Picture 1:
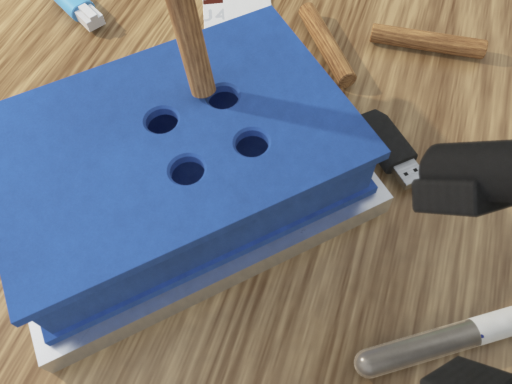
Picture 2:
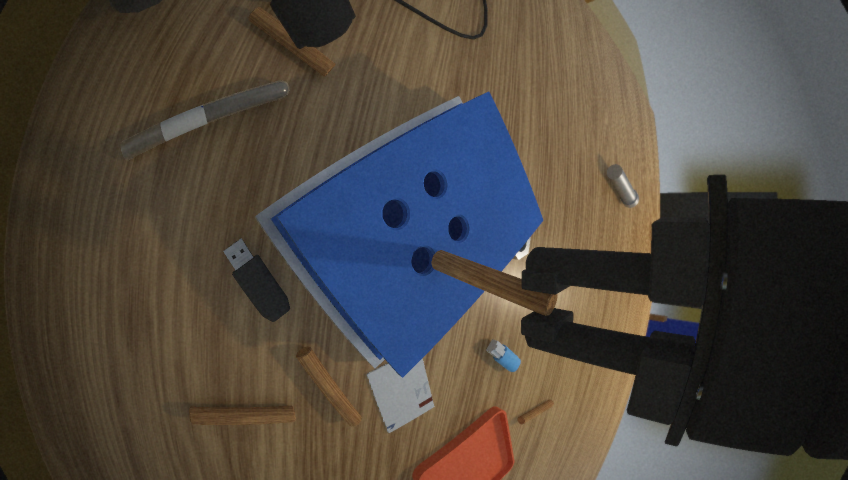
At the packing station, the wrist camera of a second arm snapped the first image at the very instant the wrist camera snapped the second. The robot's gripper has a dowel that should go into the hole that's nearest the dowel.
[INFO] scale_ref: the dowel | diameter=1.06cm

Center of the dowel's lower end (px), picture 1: [204, 92]
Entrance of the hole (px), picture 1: [223, 95]
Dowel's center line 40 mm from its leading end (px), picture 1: [180, 0]
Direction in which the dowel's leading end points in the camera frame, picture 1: [0.14, 0.69, 0.71]
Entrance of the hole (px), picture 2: [424, 260]
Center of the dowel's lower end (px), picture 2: [438, 259]
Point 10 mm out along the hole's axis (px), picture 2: [436, 262]
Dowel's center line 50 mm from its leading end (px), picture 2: [522, 292]
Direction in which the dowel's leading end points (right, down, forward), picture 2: [-0.67, -0.23, 0.71]
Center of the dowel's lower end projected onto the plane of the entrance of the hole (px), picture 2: [436, 259]
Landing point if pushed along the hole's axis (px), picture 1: [204, 94]
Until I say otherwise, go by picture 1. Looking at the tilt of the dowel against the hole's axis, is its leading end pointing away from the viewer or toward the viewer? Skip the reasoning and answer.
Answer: Toward
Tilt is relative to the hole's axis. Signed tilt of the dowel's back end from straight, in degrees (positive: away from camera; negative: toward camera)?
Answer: +13°
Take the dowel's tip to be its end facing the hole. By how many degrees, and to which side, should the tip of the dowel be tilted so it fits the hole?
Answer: 4° to the left
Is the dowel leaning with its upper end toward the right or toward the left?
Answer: Its upper end is leaning toward the left.
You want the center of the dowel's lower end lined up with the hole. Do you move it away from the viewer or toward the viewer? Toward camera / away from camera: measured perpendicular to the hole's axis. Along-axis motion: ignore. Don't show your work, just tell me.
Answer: Toward
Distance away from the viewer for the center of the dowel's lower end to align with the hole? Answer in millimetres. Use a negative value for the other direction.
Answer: -2
